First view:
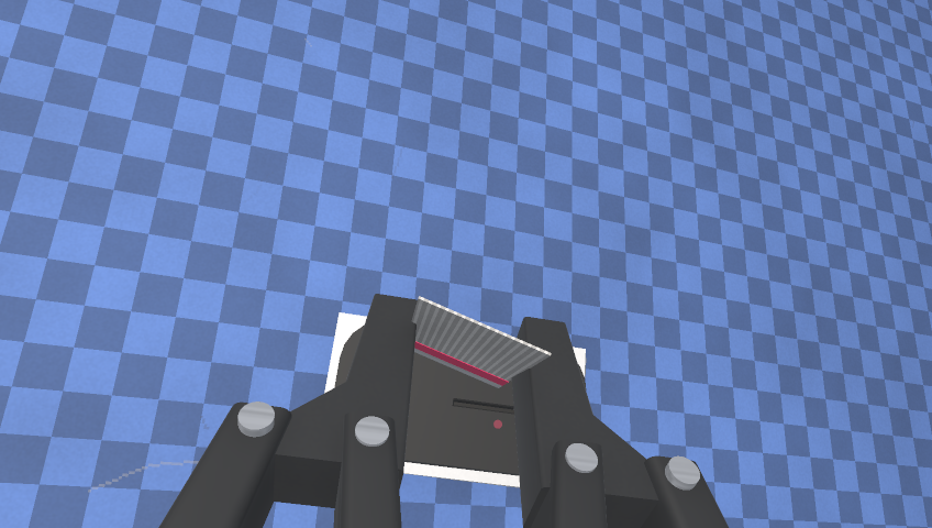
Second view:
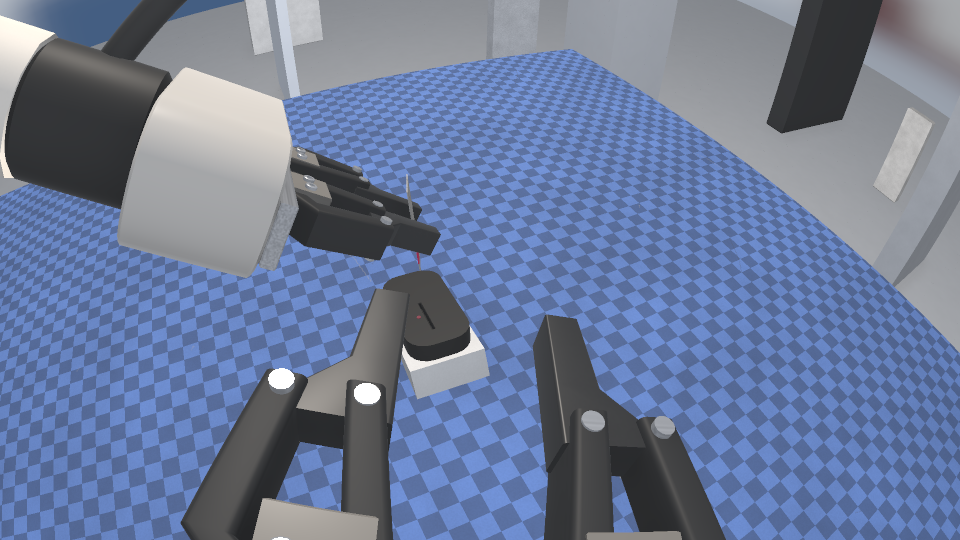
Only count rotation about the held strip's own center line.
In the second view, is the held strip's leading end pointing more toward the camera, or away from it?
Away
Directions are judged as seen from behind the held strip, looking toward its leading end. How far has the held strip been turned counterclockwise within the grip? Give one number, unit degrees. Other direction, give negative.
-16
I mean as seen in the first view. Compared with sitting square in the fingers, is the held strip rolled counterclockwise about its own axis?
No
